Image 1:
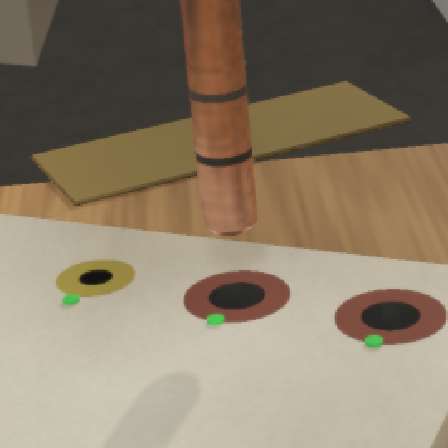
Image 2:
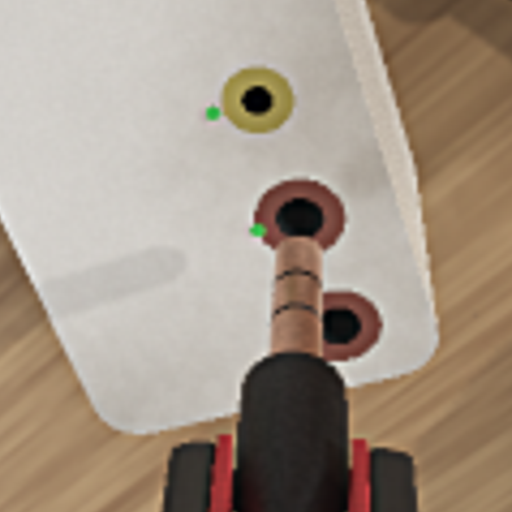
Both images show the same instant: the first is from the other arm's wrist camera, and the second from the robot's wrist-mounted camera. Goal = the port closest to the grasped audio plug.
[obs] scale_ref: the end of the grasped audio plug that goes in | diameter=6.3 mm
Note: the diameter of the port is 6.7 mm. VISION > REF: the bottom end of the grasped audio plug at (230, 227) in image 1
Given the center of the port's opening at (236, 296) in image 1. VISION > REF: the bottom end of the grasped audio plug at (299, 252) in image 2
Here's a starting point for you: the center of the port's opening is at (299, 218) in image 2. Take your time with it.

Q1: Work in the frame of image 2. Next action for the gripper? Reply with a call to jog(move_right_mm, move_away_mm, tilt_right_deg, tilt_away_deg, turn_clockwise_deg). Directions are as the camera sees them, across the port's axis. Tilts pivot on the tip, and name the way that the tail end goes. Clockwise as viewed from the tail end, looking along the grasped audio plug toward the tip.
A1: jog(0.0, 0.0, 0, 0, 0)
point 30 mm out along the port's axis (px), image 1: (215, 53)
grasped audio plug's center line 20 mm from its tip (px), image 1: (215, 62)
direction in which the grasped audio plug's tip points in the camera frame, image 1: [0.07, 0.92, 0.39]
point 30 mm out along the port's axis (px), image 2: (296, 346)
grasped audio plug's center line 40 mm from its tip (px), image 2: (291, 453)
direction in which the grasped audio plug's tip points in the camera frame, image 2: [0.05, -0.50, 0.86]
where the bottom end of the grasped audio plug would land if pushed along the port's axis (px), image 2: (299, 218)
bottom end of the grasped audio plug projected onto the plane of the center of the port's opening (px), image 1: (236, 296)
